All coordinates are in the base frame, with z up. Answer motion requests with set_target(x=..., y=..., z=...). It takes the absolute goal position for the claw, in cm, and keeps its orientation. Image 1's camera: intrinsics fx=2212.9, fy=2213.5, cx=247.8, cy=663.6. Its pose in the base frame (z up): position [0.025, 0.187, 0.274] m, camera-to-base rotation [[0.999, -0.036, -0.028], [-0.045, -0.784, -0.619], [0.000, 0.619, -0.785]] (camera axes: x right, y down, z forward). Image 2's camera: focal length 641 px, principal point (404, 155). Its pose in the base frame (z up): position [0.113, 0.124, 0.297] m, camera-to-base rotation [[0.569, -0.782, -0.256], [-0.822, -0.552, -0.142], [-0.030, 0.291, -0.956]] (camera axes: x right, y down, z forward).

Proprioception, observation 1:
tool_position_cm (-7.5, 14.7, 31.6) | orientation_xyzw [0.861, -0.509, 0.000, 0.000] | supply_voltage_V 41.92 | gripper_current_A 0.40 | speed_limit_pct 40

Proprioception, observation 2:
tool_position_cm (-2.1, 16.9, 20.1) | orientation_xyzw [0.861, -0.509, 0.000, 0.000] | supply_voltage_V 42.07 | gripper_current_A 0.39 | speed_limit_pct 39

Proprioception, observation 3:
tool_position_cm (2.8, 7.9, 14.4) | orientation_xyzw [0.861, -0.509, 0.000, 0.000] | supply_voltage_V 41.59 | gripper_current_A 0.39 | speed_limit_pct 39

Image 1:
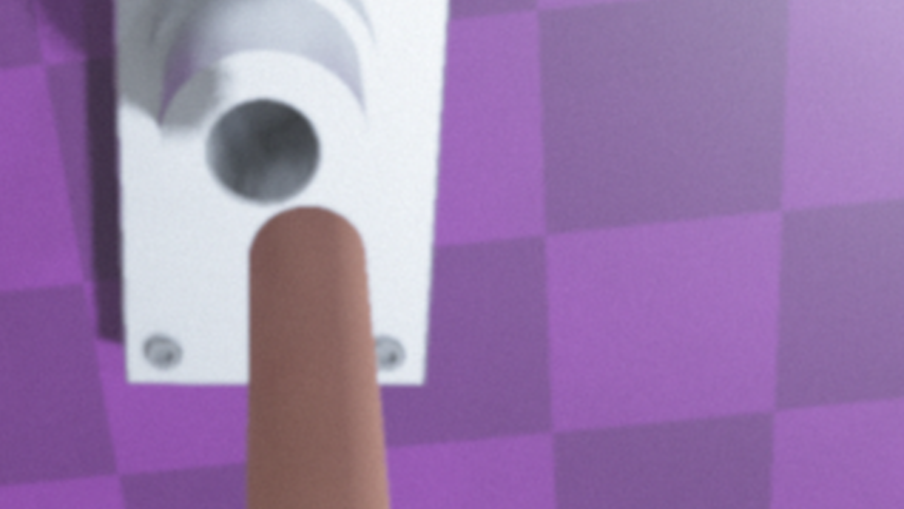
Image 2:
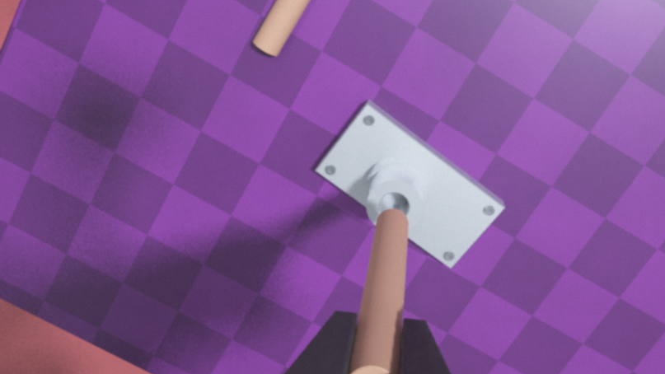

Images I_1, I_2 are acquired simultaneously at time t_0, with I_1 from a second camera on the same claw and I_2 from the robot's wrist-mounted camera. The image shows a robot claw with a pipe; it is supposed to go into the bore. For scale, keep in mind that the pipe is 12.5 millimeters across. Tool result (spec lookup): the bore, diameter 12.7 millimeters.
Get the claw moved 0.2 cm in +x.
set_target(x=3.0, y=7.9, z=14.4)
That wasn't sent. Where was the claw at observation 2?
(-2.1, 16.9, 20.1)
